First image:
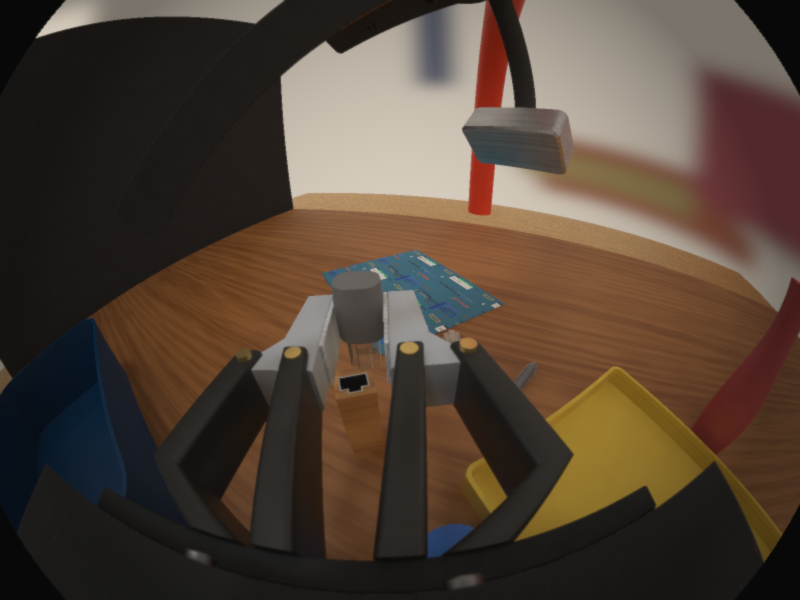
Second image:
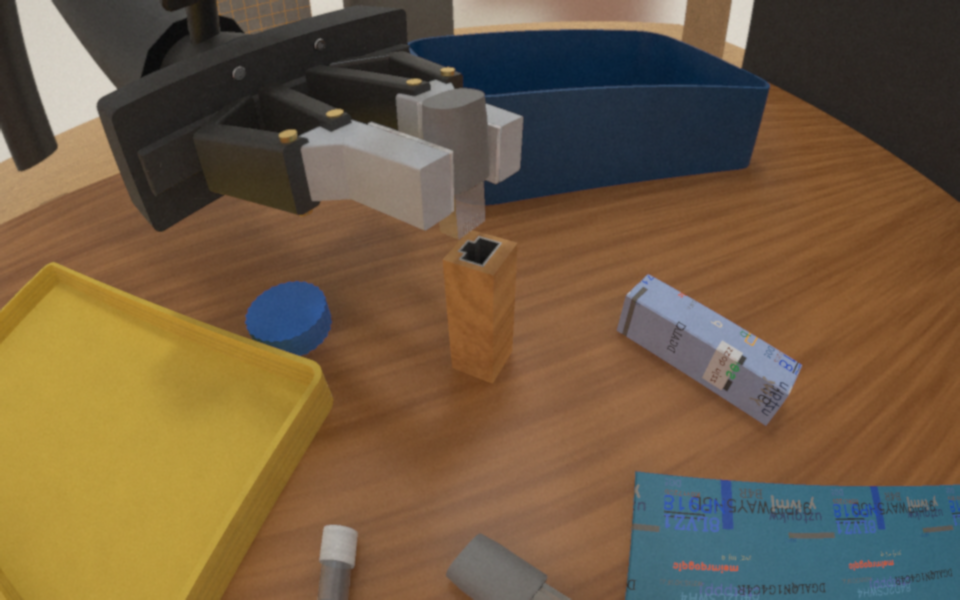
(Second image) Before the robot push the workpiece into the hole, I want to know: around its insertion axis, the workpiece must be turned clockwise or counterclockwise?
Counterclockwise
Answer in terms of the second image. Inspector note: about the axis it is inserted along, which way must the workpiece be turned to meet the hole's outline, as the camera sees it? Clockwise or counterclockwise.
counterclockwise
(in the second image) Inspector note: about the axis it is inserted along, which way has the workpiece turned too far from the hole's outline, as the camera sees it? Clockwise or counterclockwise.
clockwise
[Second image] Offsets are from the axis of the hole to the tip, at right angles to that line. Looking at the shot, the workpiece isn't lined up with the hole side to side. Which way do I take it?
Right
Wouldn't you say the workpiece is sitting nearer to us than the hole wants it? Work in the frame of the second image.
Yes
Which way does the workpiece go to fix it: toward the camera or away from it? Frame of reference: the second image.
Away from the camera, 5 mm.
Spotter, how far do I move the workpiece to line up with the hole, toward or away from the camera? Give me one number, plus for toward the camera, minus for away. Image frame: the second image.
-5 mm
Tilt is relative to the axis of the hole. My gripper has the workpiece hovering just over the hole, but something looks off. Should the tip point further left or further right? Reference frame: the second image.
Further left.
